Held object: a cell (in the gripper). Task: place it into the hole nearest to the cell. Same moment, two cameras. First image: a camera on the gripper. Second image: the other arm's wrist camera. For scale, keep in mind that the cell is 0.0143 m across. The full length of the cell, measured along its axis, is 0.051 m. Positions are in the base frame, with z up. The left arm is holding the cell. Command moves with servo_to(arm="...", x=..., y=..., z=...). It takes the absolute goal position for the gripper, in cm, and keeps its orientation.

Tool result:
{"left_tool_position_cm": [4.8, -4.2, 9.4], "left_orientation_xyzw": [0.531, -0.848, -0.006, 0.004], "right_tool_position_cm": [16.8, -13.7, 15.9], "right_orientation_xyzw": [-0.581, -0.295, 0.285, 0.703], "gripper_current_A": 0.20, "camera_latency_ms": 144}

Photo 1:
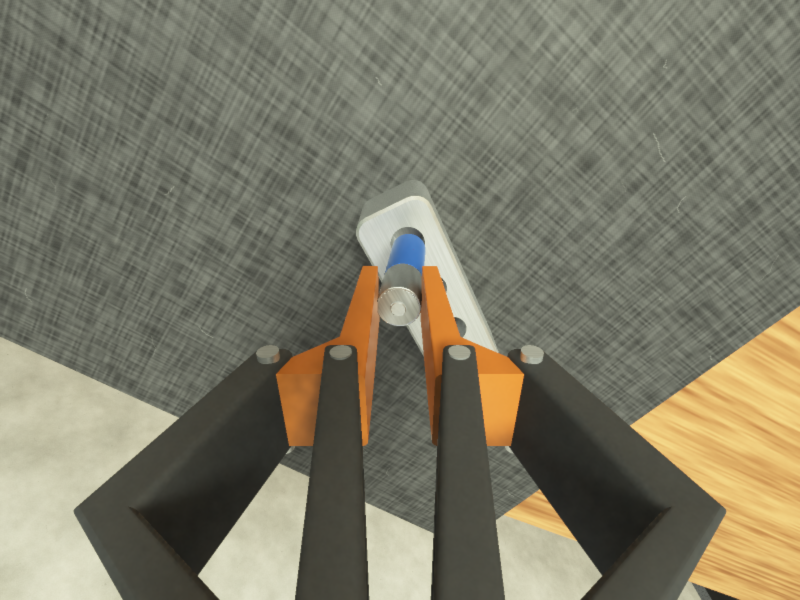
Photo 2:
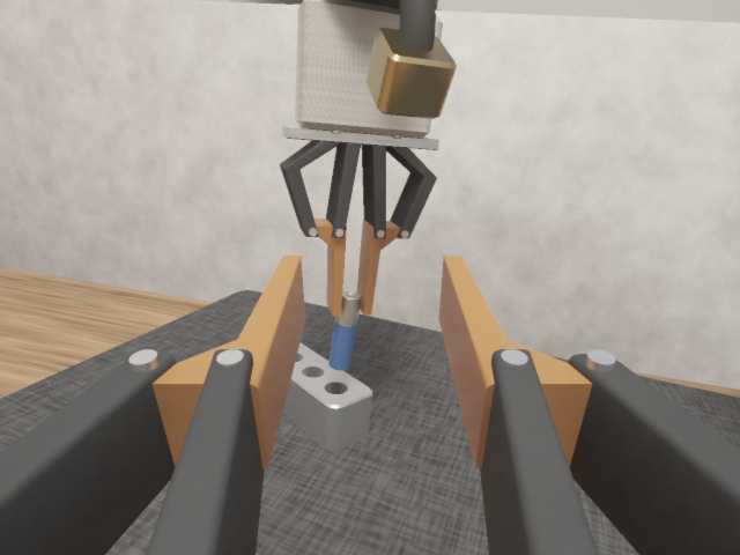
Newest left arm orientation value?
[0.531, -0.848, -0.006, 0.004]
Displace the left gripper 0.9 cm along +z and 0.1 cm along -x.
servo_to(arm="left", x=4.7, y=-4.2, z=10.3)
